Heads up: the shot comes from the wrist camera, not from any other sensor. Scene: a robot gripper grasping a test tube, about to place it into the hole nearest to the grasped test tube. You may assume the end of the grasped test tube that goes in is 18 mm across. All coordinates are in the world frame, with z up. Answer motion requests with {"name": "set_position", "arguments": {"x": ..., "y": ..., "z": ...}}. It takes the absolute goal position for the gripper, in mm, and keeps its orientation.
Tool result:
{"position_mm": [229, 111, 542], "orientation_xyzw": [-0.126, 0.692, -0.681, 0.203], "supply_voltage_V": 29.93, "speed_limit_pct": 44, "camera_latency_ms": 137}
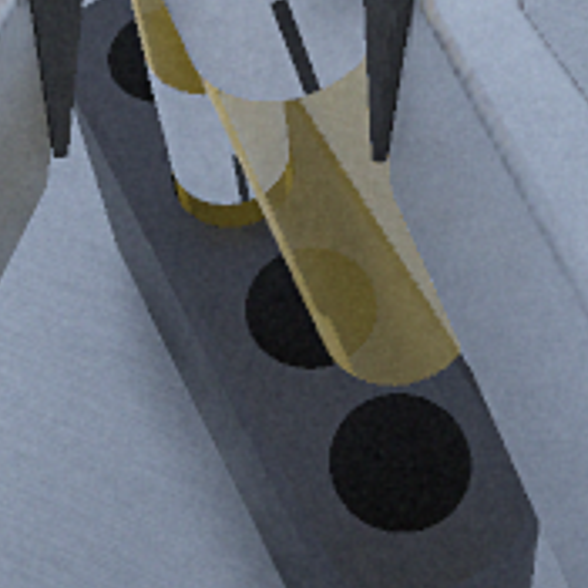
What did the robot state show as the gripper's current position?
[229, 111, 542]
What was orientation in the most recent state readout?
[-0.126, 0.692, -0.681, 0.203]
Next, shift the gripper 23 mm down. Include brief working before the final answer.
Now at [229, 111, 542]
Move by [0, 0, -23]
x: 229 + 0 = 229
y: 111 + 0 = 111
z: 542 - 23 = 519
Final answer: {"name": "set_position", "arguments": {"x": 229, "y": 111, "z": 519}}
